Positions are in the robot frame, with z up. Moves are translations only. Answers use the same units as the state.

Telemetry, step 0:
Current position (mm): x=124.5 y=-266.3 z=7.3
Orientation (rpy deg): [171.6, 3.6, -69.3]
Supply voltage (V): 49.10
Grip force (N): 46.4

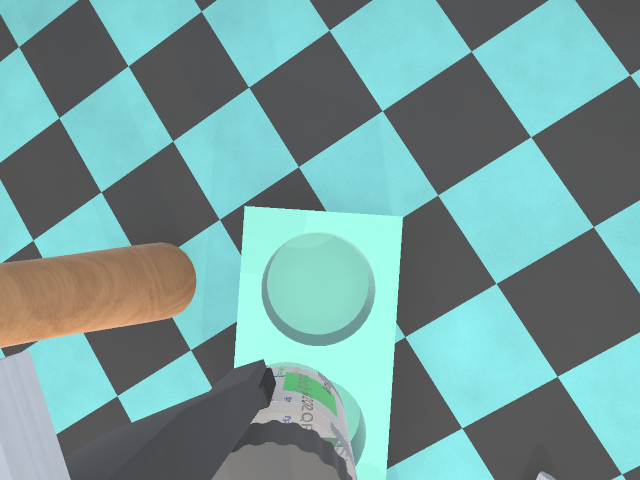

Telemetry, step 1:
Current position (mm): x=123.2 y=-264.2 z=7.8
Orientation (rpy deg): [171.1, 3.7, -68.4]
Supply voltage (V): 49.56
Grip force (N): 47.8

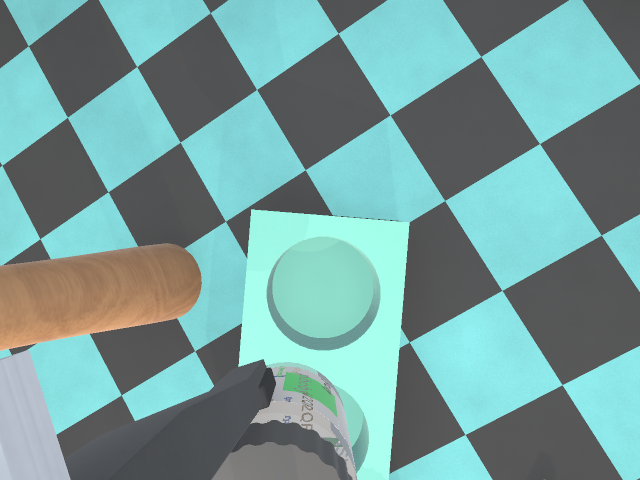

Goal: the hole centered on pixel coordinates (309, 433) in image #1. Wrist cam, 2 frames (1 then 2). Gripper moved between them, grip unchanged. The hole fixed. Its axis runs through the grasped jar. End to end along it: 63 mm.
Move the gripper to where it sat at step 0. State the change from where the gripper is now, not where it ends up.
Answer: x=1.3 y=-2.1 z=-0.5
